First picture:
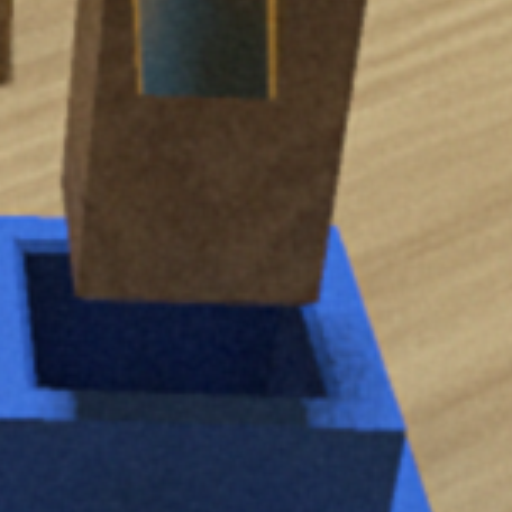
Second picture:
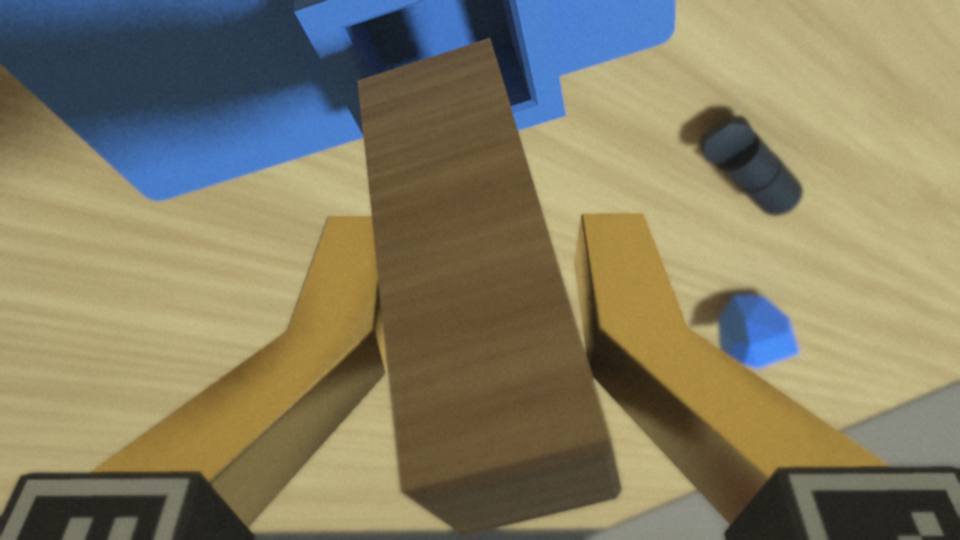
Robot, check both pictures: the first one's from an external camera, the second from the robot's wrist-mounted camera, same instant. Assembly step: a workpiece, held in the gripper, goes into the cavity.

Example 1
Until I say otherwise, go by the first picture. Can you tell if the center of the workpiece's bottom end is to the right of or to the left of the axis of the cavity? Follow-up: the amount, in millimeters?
0.6 mm right
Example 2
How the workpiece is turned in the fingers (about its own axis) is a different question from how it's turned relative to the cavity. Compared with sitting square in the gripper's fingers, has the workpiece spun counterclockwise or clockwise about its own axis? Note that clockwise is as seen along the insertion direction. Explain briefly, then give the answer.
Across its leading end, its midline runs from (78, 247) to (288, 253)
Square in the fingers, that would run from (79, 236) to (289, 265)
So it's rolled about 13° counterclockwise
Final answer: Counterclockwise
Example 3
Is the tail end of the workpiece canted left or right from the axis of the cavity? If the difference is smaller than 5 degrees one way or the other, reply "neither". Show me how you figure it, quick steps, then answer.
Leading end at (183, 250)
10 mm back along its center line: (195, 149)
If it were straight, that would be at (195, 149)
The difference has a component of 0.4 px left
At about 11.61 px/mm, that's 0.4 / 11.61 = 0.0 mm
Its tail end leans asin(0.0 / 10) = 0° that way
Final answer: neither
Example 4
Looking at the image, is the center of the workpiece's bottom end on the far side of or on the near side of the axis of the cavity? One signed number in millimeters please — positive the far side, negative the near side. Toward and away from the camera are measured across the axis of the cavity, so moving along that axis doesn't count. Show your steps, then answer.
The first picture: leading end at (183, 250), cavity at (169, 314)
The second picture: leading end at (441, 106), cavity at (447, 70)
Let g be the gap along the axis, d the offset away from the first picture's camera, and s the offset to the right in the first picture
s ≈ 0.6 mm
In the first picture it looks 5.8 mm out along the axis: 0.87 g + 0.5 d = 5.8
In the second picture it looks -2.1 mm across the axis (right is positive): 1.0 d - 0.07 s = -2.1
Solving: g = 7.8 mm, d = -2.1 mm
Final answer: -2.1
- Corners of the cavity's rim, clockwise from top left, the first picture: (22, 243), (288, 251), (330, 393), (37, 383)
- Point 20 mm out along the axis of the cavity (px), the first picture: (193, 116)
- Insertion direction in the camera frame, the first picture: [-0.02, 0.83, 0.55]
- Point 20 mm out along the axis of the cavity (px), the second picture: (466, 154)
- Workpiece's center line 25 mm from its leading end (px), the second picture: (466, 224)
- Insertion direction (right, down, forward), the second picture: [-0.18, -0.81, 0.56]
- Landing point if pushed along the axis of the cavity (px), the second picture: (435, 75)
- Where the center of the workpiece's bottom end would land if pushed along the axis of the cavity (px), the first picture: (173, 326)
